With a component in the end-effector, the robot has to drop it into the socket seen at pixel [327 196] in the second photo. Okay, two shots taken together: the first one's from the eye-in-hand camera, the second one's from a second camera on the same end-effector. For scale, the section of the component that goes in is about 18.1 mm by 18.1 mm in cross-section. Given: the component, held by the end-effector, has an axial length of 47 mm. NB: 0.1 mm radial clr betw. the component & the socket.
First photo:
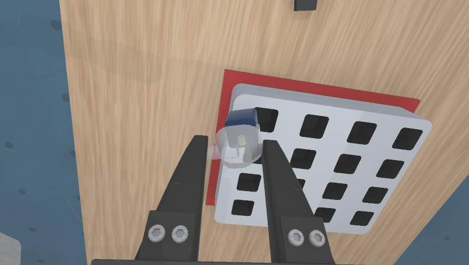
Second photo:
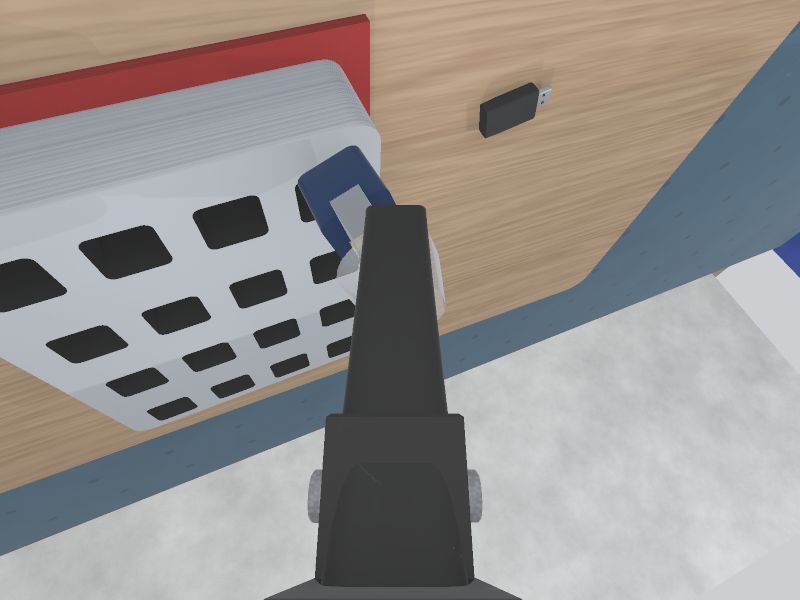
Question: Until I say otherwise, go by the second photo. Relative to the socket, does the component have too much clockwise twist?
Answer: No.
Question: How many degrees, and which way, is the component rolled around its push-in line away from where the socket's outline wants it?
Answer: 19° counterclockwise.
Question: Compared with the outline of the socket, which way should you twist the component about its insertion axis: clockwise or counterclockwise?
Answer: Twist it clockwise.
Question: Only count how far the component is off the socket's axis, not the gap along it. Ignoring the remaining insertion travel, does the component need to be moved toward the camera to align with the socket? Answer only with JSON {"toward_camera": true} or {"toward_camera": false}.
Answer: {"toward_camera": false}
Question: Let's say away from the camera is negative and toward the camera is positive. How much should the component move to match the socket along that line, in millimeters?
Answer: -15 mm
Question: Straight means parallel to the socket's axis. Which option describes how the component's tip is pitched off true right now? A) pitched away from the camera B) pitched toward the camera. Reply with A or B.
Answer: A
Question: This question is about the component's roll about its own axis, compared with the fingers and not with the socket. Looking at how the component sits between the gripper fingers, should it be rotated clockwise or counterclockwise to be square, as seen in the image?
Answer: Clockwise
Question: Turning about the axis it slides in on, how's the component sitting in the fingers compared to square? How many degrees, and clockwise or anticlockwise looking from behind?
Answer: 15 degrees anticlockwise
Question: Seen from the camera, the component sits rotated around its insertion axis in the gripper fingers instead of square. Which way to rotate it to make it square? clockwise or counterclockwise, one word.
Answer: clockwise
